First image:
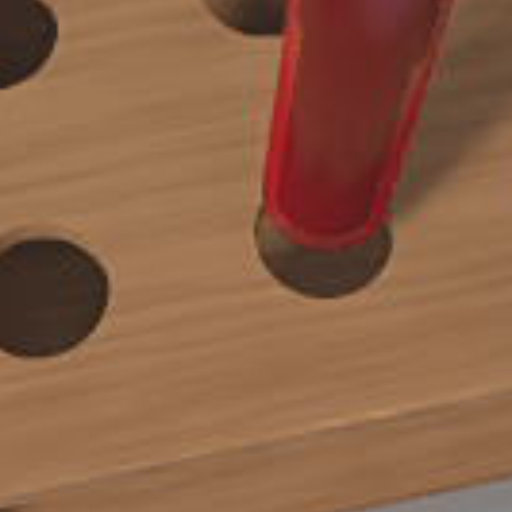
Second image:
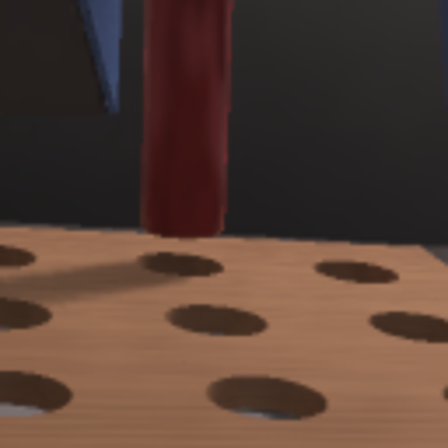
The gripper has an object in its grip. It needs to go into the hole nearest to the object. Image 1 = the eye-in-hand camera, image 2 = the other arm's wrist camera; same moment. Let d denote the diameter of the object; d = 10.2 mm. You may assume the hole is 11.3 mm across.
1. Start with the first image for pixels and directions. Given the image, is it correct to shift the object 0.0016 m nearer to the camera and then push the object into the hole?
Not yet. Swing the object's back end 4° to the left, pivoting on its tip. Then make that move, and guide it straight in.
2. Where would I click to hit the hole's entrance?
x=324, y=231
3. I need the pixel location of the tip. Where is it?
x=325, y=192
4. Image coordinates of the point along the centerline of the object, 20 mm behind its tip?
x=348, y=92
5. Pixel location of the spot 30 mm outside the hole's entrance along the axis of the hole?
x=332, y=75
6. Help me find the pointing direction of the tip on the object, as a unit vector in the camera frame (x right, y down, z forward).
[-0.11, 0.33, 0.94]
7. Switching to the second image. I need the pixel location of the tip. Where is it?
x=182, y=231
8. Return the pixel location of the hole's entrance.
x=179, y=264
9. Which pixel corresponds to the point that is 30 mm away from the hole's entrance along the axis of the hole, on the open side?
x=202, y=21
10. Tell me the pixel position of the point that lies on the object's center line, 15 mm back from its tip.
x=185, y=109
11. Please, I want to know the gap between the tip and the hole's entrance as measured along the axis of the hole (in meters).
0.0046
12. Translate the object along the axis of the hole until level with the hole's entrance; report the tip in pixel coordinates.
x=179, y=267
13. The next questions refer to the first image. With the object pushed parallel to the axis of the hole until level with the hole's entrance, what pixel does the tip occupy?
x=324, y=213
